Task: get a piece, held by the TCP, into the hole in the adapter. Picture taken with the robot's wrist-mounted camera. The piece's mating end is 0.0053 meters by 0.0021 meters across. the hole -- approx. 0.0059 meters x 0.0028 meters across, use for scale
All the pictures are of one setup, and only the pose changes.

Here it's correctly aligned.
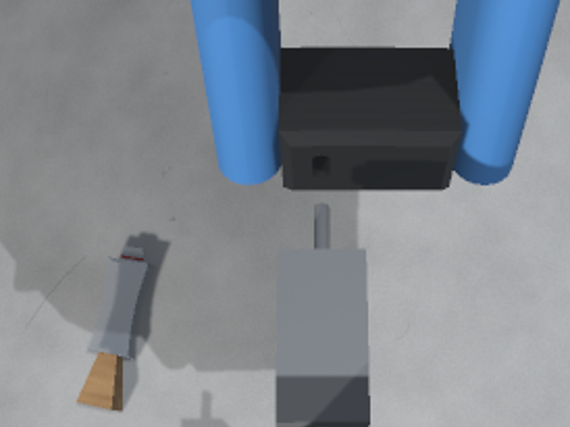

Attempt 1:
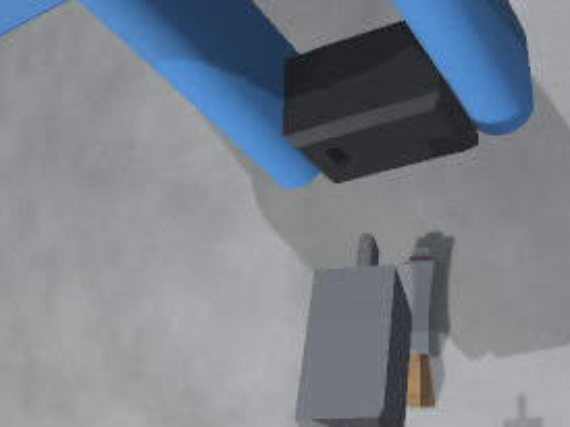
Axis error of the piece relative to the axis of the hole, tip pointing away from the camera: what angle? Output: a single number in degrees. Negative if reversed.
10.7
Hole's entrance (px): [339, 157]
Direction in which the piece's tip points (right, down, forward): [0.12, -0.88, 0.46]

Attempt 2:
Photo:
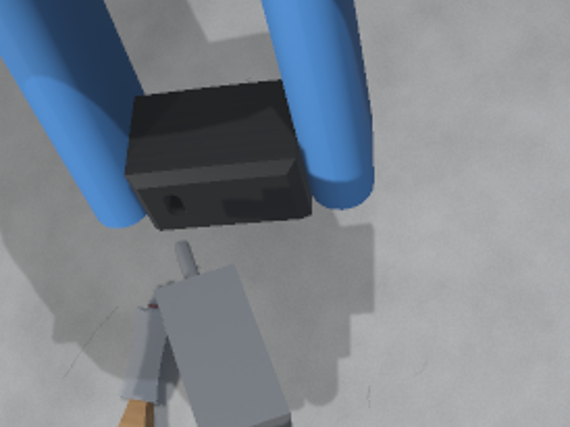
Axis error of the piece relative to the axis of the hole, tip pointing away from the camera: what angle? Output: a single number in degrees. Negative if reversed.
7.7
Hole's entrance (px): [174, 205]
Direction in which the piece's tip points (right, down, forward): [-0.33, -0.86, 0.40]
